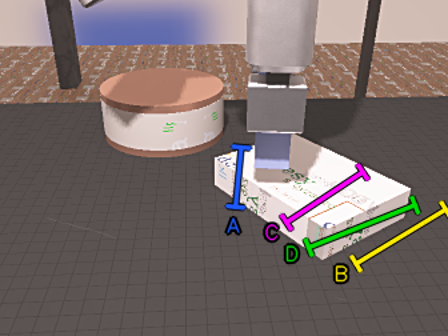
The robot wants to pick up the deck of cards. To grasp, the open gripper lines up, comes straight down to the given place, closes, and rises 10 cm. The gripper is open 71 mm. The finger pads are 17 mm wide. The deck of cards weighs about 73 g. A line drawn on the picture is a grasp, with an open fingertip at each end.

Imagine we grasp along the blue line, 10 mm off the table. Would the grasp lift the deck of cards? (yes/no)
no
